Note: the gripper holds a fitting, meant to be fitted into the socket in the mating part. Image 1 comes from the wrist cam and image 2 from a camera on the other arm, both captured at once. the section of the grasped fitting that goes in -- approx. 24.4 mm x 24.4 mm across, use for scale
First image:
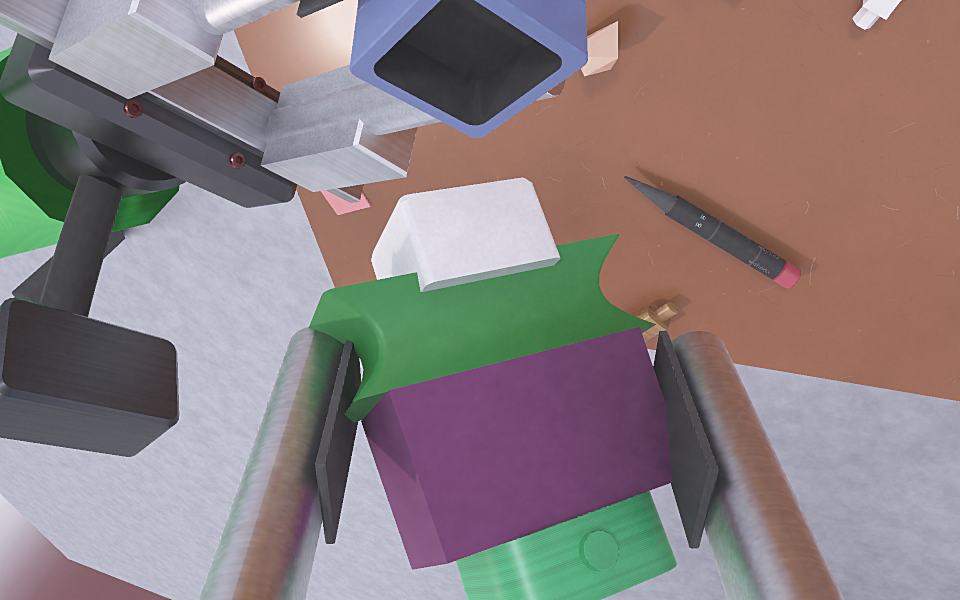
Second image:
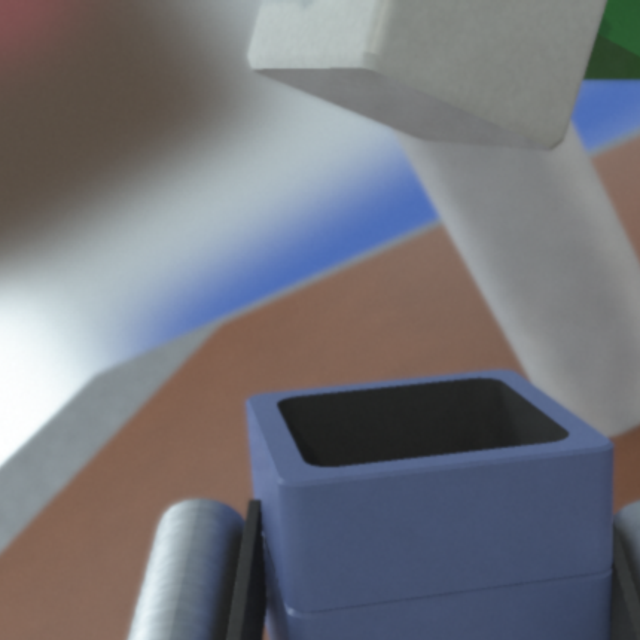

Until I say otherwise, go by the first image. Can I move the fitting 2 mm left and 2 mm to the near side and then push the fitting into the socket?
No. That move goes the wrong way. Tilt the fitting's back end 20.4 deg left and 7.8 deg to the near side, pivoting on its tip. Turn it 20.9 deg clockwise, as seen from its back end. Move the fitting 2 mm right and 2 mm to the near side. Then guide it straight in.

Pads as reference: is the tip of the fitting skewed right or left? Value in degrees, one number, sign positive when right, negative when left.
-18.7

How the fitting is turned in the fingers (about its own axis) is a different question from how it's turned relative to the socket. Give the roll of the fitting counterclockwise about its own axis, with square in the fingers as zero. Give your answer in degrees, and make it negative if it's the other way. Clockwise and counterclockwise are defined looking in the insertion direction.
-19.1
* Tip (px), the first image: (446, 217)
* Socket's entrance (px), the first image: (466, 66)
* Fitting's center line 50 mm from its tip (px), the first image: (540, 493)
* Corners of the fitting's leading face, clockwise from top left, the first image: (401, 195), (528, 176), (483, 235), (371, 254)
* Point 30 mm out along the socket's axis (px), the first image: (460, 199)
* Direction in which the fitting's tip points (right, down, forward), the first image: [-0.31, -0.92, 0.26]
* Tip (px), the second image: (398, 109)
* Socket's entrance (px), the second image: (413, 417)
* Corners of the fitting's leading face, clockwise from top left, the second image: (246, 69), (367, 67), (558, 151), (422, 140)
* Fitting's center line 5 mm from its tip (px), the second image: (413, 59)
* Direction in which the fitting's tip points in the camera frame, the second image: [-0.28, 0.95, 0.12]
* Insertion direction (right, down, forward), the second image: [0.05, 0.95, 0.31]
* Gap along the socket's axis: 33 mm
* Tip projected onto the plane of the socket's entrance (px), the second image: (411, 424)
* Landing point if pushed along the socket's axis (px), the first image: (454, 72)
